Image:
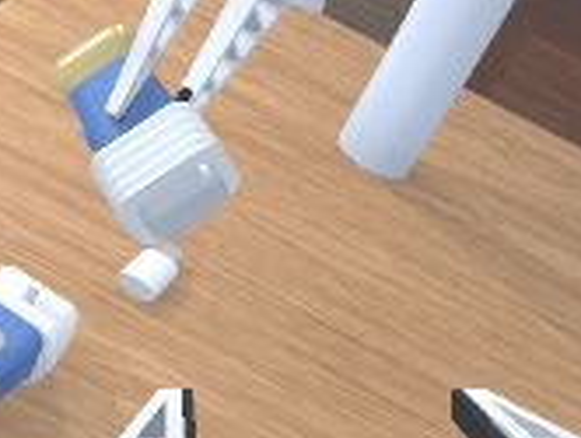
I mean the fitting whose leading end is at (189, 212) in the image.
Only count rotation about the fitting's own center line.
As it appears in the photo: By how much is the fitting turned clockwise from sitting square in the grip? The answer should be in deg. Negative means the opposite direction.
-3.1
